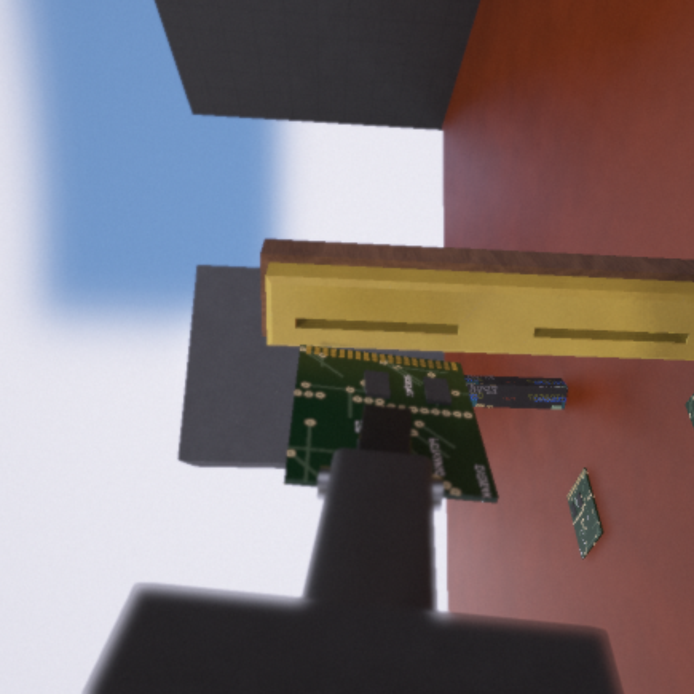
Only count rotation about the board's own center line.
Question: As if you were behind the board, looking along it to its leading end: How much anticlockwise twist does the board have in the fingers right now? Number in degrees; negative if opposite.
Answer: -5

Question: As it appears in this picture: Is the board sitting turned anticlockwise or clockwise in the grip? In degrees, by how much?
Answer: clockwise, 5°
